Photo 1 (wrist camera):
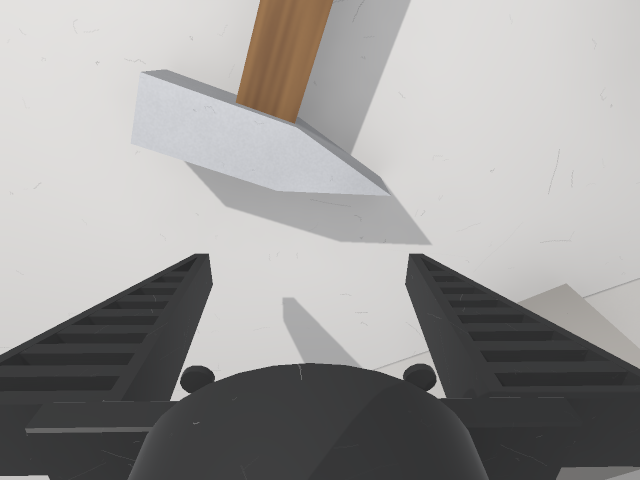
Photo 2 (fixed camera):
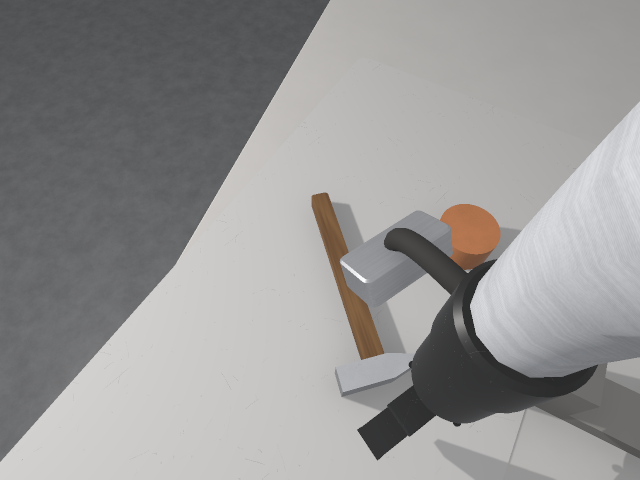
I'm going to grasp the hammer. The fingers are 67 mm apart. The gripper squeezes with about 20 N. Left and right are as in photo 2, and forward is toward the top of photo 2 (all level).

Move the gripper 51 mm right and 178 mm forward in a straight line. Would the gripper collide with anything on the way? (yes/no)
yes
